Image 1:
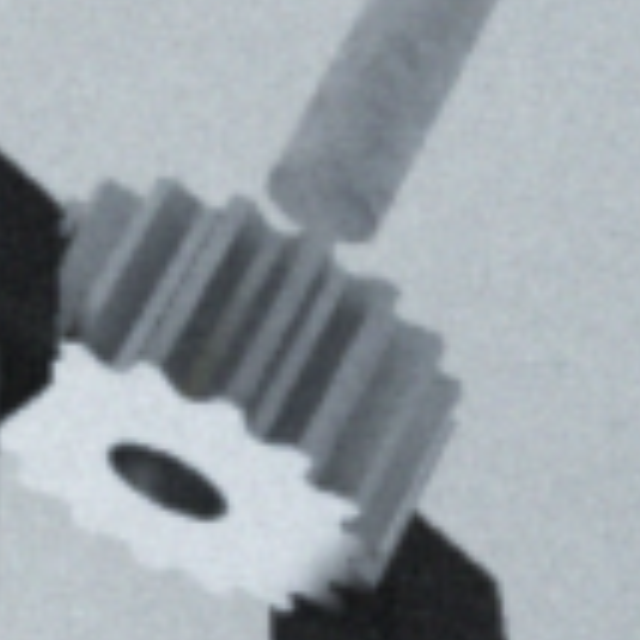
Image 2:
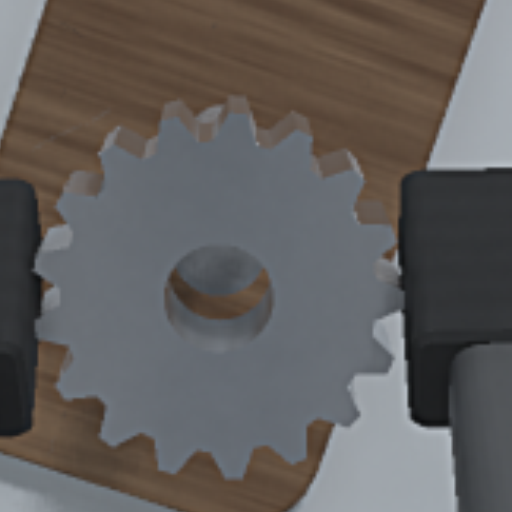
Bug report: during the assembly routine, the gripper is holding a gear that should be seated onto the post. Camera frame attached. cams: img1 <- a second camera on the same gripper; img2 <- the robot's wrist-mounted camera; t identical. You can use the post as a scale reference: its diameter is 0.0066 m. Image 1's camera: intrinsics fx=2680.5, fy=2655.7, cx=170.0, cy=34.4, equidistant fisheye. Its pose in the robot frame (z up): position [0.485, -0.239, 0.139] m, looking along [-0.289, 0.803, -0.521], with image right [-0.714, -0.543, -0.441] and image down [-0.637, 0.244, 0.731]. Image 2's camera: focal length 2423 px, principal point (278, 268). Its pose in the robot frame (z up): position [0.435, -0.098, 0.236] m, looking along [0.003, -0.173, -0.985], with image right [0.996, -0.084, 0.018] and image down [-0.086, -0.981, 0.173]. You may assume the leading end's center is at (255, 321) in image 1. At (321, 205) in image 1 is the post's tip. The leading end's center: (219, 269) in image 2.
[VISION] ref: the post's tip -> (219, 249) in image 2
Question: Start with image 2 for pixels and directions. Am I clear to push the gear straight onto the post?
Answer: Yes. It's lined up and straight, so guide it straight on.
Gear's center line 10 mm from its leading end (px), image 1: (171, 475)
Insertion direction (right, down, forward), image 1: [0.44, -0.73, 0.52]
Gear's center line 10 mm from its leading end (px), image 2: (218, 297)
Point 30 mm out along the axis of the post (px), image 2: (216, 334)
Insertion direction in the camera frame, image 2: [-0.02, -0.17, 0.98]
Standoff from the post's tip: 8.1 mm
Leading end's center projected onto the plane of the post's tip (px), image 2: (220, 249)
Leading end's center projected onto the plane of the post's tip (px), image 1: (320, 204)
